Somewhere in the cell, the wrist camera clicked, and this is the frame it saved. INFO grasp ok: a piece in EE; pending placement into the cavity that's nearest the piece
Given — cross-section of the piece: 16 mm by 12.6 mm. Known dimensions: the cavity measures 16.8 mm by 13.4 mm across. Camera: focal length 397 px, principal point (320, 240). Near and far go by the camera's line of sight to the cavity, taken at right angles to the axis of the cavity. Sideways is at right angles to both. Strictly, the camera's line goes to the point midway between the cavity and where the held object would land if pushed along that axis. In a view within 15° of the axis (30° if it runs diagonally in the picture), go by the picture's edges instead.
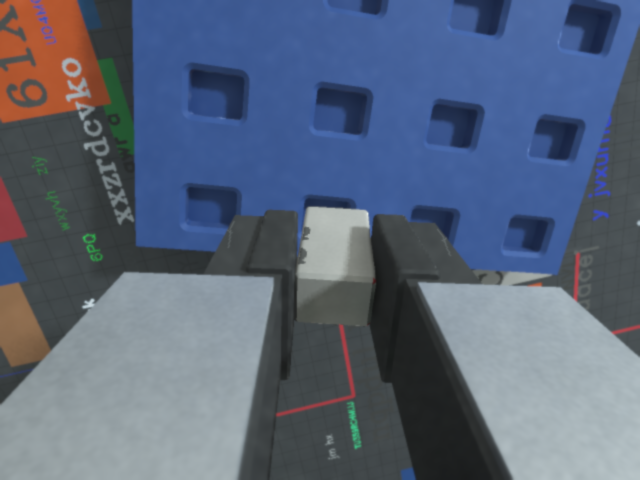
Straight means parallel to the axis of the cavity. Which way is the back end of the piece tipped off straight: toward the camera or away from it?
The back end is tipped away from the camera.
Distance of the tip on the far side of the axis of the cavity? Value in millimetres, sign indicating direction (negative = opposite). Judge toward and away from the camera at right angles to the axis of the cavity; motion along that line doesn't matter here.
-7.7
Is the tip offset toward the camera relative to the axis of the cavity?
Yes
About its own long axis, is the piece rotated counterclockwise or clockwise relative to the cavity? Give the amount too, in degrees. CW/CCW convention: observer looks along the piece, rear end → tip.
5.2 deg counterclockwise
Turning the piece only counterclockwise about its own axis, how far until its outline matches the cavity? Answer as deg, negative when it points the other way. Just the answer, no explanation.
-5.2
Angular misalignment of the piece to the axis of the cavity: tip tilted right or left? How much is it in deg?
15.2 deg right
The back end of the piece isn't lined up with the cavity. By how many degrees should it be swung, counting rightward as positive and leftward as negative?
+15.2°
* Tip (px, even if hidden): (335, 228)
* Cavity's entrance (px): (326, 219)
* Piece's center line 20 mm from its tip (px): (334, 271)
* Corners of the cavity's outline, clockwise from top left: (305, 198), (352, 203), (346, 239), (301, 235)
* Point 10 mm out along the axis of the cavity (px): (331, 227)
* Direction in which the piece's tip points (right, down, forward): [0.05, -0.50, 0.86]
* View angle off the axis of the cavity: 17.9 deg
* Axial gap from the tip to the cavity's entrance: 34.3 mm
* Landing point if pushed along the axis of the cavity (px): (318, 200)
